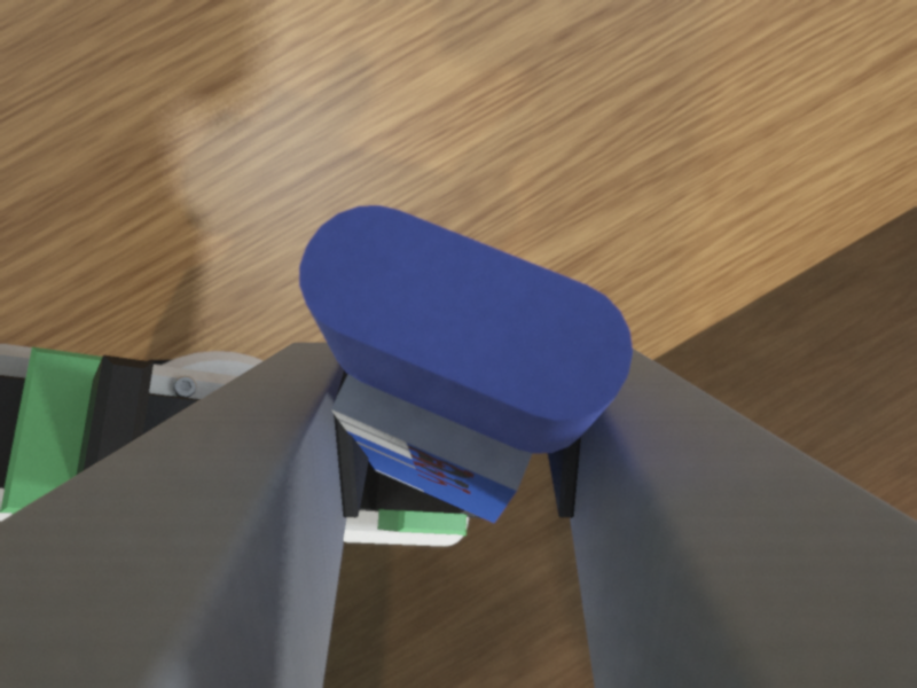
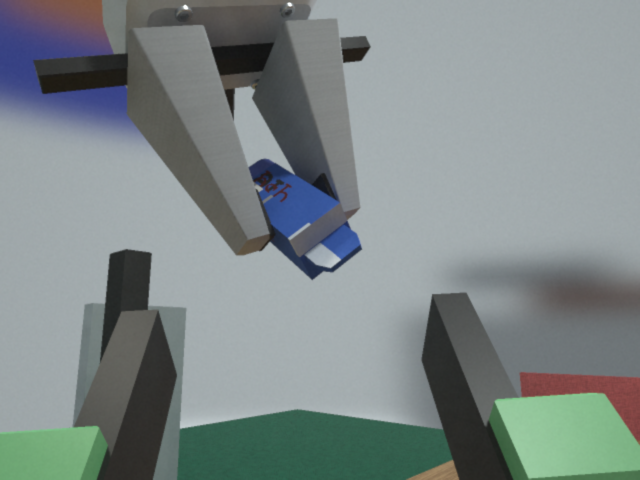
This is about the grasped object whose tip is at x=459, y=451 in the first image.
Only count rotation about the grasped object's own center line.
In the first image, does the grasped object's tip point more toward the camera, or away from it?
away

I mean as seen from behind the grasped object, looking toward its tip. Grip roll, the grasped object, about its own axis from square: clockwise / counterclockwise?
clockwise

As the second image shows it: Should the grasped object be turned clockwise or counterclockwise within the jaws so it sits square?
clockwise
